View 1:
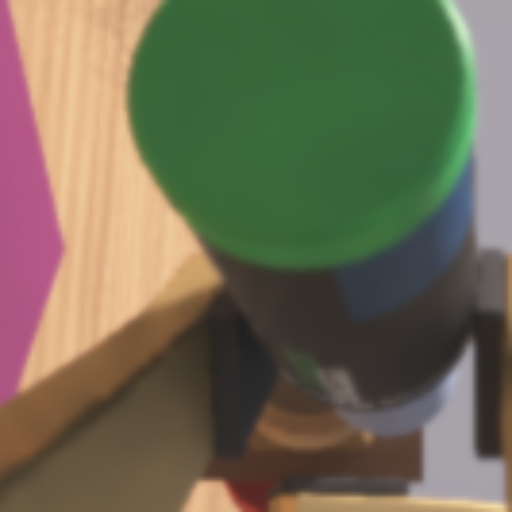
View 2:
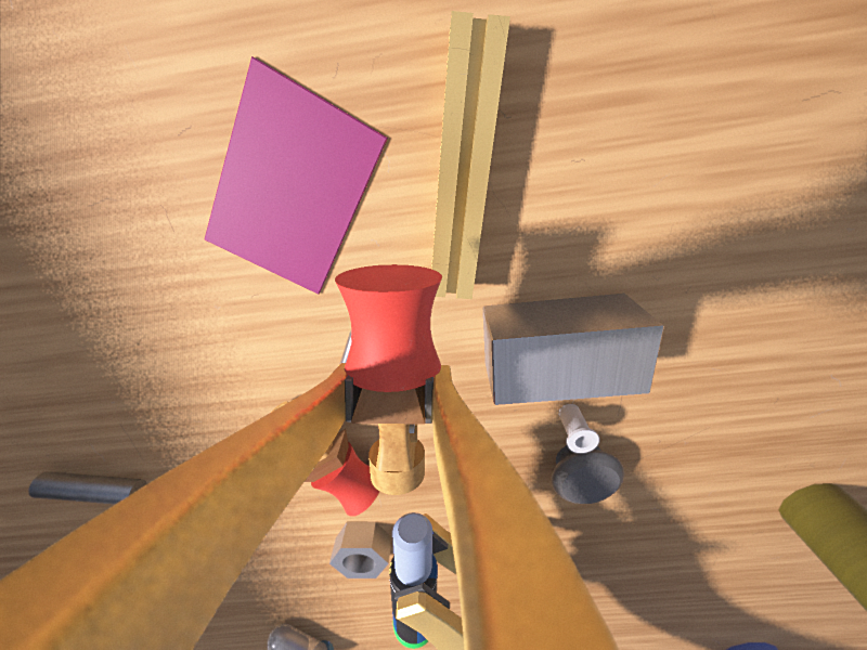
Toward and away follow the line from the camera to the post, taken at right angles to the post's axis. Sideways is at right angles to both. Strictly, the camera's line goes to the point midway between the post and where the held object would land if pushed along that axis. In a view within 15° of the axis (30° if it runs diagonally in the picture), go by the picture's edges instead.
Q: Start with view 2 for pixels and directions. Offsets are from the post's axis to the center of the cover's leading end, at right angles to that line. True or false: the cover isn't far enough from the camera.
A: False

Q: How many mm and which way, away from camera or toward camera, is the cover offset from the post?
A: 12.5 mm away from the camera.

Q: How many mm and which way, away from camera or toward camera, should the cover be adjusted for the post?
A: 12.5 mm toward the camera.

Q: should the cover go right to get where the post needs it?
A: yes

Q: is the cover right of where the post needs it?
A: no

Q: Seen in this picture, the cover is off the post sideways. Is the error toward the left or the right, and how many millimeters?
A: Toward the left, 5.0 mm

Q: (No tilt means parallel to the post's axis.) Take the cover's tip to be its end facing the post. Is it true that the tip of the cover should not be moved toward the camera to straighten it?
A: Yes

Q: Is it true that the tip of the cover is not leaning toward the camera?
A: No
